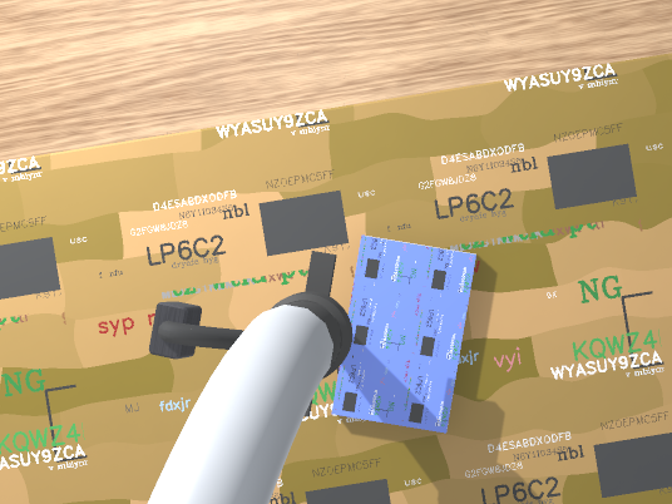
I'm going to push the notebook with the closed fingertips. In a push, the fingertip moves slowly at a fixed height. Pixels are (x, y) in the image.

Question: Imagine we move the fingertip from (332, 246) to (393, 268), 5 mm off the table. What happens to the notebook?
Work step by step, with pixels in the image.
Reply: In the image, it goes mostly right.
The center of mass is at (404, 333).
The push's line passes above the center of mass.
Pushing right, above the center of mass, turns it clockwise.
Answer: It slides, and turns clockwise by about 15° (seen from above).
